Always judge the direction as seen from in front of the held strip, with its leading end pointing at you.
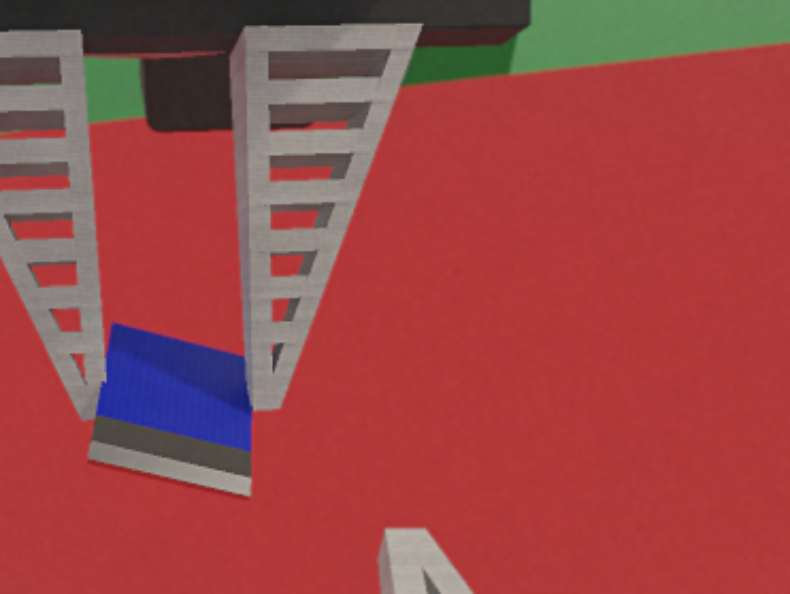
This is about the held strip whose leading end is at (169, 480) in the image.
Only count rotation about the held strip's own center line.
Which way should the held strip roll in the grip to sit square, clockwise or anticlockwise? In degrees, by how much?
15 degrees anticlockwise

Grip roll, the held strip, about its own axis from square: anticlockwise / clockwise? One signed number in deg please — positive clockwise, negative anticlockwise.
15

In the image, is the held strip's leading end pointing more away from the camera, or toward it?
toward
